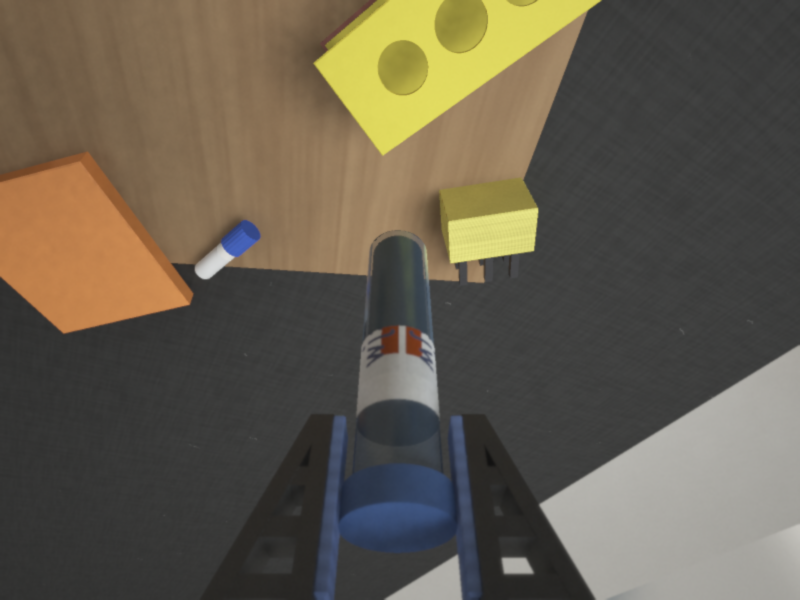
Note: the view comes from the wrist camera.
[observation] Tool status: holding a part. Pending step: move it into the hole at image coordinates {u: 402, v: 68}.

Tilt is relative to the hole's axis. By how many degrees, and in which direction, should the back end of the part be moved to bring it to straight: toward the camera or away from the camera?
4.3°, toward the camera

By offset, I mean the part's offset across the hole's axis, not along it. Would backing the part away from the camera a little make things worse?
Yes

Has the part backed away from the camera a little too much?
Yes

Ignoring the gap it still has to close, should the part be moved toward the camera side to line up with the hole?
Yes

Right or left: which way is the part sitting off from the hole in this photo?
left

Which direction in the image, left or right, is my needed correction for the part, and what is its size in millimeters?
Right, 3 mm

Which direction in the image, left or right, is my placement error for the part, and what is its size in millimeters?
Left, 3 mm
